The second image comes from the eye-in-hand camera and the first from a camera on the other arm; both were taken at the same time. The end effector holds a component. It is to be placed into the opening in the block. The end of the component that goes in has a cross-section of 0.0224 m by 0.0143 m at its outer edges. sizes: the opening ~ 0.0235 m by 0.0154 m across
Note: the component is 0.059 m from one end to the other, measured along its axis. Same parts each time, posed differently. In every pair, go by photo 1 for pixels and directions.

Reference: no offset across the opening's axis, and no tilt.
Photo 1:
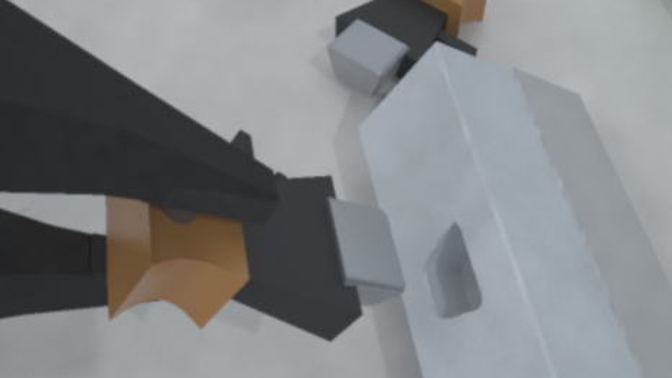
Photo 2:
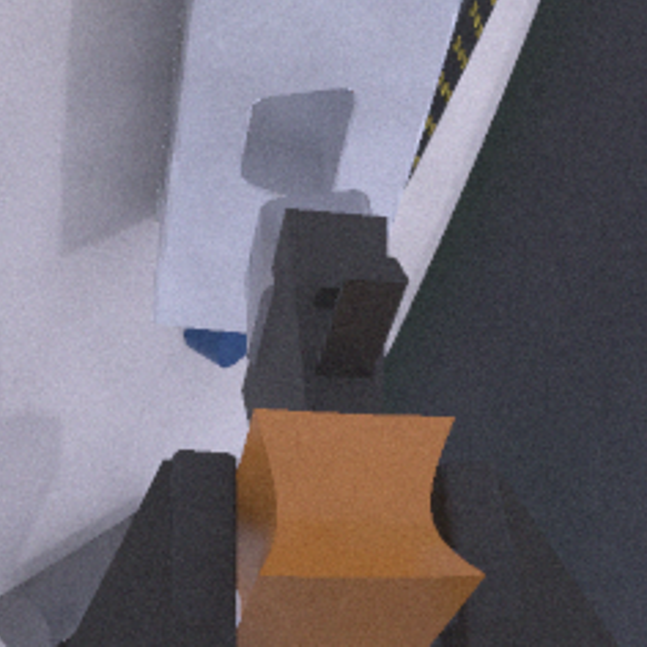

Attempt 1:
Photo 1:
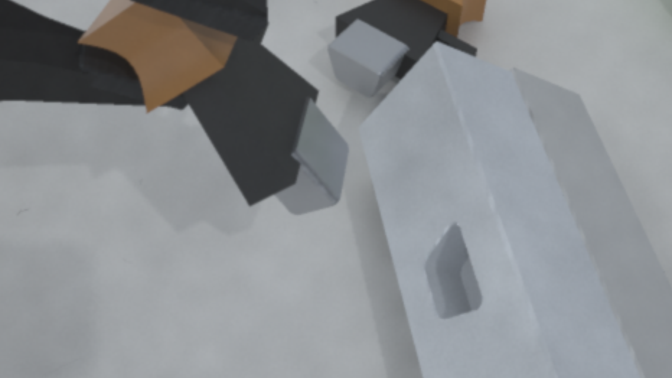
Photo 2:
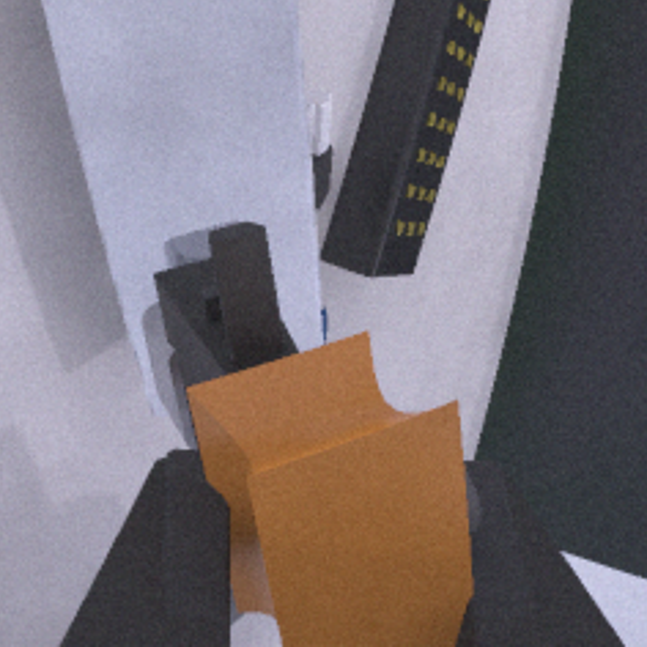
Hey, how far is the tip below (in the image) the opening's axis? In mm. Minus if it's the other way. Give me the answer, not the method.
-15.2

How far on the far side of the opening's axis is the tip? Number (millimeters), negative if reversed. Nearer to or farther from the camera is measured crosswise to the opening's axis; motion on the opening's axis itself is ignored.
11.5

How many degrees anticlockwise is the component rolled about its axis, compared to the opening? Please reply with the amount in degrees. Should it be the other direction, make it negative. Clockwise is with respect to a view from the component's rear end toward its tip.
-1
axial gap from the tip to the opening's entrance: 34.0 mm

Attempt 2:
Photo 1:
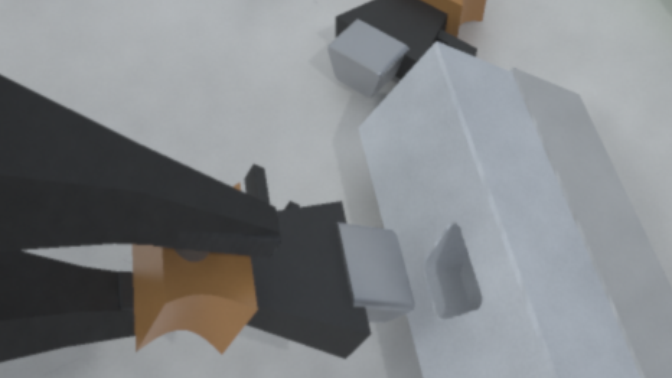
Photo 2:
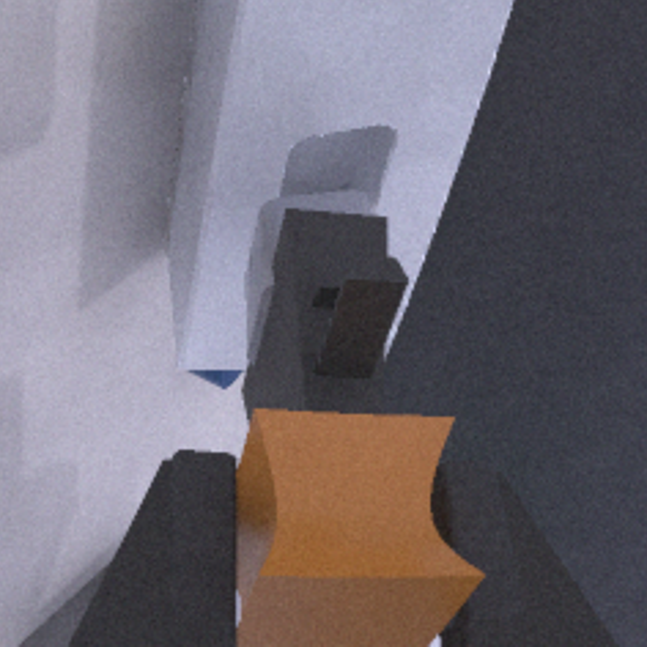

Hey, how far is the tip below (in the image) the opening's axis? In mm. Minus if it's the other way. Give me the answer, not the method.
3.6

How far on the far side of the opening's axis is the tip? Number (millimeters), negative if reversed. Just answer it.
5.8

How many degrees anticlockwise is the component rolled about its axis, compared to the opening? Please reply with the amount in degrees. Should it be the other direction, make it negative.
0
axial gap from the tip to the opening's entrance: 12.7 mm

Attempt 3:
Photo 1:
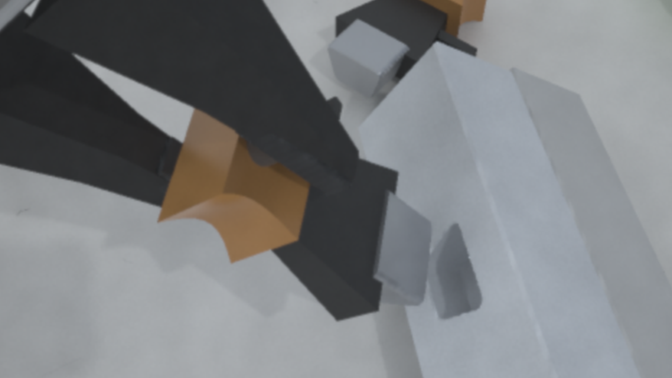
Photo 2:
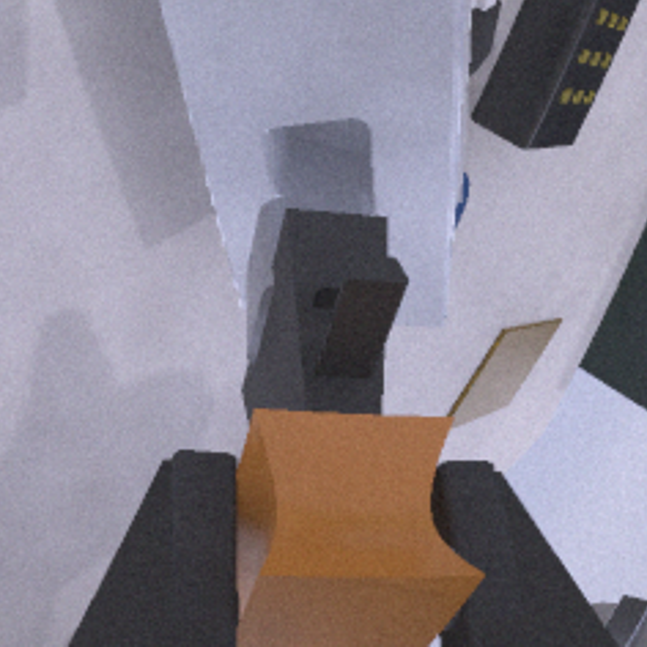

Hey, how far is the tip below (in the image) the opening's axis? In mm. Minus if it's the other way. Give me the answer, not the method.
-0.1

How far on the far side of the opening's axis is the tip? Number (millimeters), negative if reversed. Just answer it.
0.4

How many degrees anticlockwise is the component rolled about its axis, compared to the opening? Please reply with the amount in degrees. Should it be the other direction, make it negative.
-15
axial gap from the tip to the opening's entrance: 13.2 mm

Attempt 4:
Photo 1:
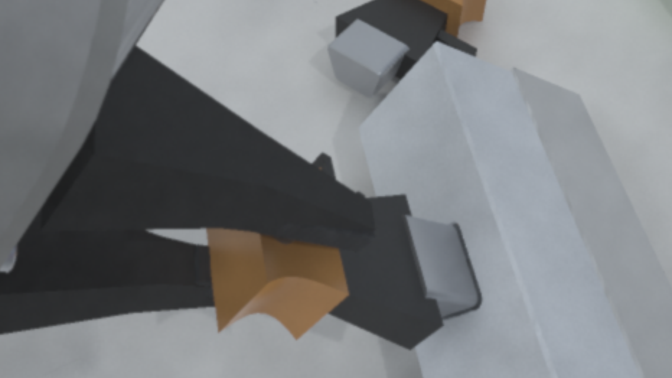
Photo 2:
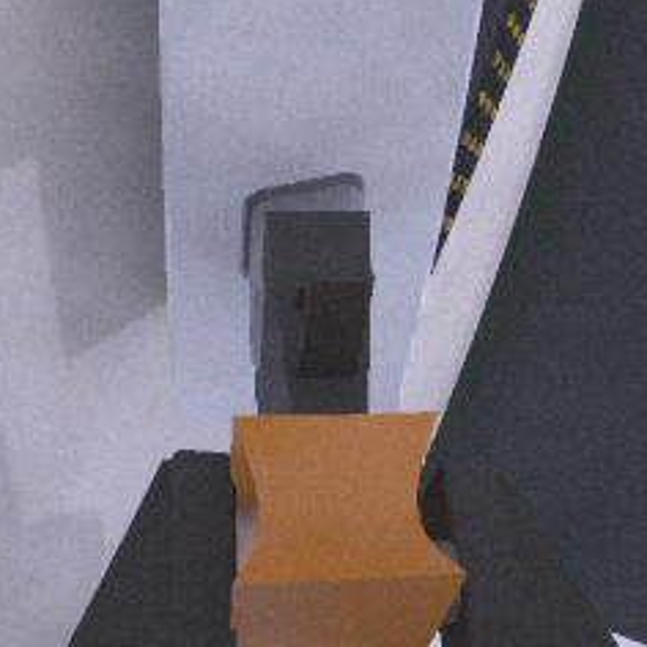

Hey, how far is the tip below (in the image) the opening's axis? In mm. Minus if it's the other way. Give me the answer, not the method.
0.1

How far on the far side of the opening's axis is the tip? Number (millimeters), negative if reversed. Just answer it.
-0.3

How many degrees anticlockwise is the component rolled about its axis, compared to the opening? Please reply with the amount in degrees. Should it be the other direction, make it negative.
0
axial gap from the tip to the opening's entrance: 0.2 mm

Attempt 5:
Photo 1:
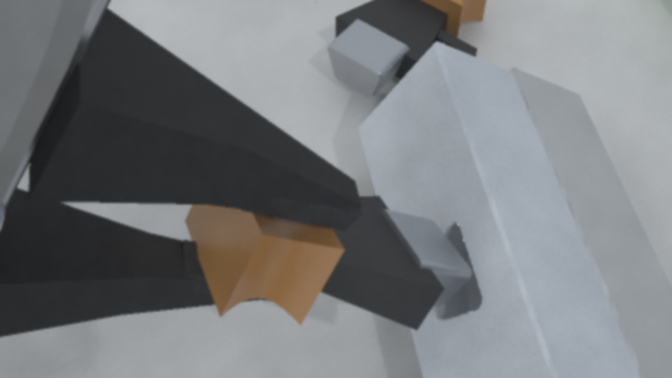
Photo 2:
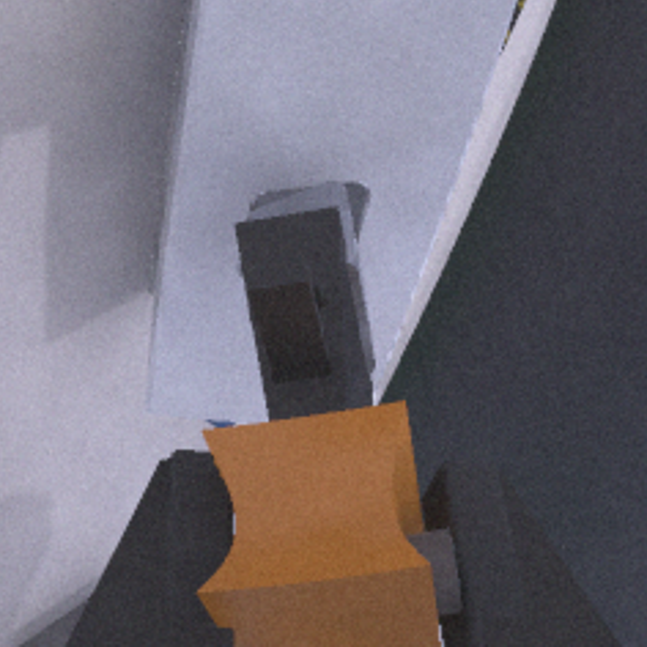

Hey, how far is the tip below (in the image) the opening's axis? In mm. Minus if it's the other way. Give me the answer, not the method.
-1.8

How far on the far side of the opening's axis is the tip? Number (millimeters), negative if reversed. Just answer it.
1.4

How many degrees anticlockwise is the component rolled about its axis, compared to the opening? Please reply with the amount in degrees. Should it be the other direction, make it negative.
20
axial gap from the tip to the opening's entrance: 2.5 mm
